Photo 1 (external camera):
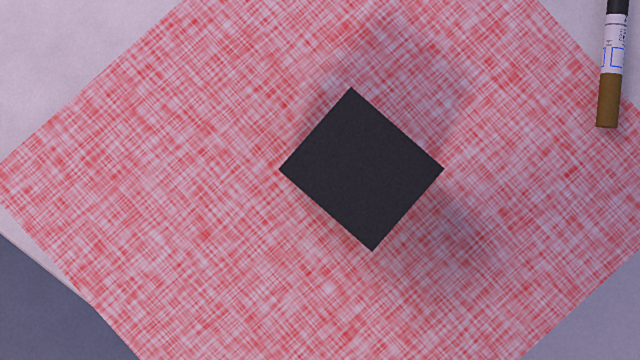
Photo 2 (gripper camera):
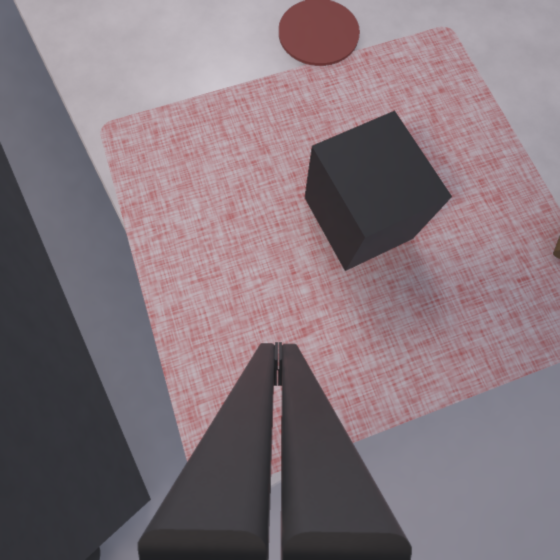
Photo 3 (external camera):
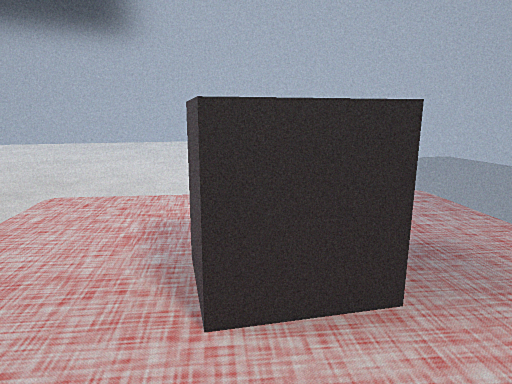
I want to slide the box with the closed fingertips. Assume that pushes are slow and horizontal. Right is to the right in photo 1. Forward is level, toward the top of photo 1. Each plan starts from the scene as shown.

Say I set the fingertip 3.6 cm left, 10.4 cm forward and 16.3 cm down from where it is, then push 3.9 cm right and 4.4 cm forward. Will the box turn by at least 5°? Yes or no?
No

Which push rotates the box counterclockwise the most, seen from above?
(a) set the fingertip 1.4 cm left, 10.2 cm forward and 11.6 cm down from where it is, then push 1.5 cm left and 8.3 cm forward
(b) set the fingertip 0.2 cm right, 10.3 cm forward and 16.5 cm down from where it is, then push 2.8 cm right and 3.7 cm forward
(b)

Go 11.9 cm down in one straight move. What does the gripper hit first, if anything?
Nothing
